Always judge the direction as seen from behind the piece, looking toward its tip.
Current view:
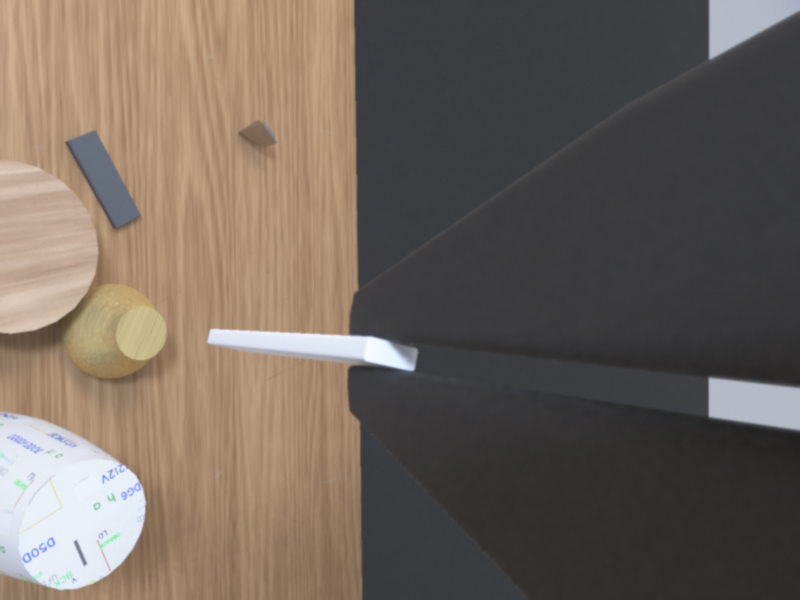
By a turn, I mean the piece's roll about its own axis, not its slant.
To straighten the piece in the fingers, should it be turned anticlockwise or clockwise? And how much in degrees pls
anticlockwise, 12°
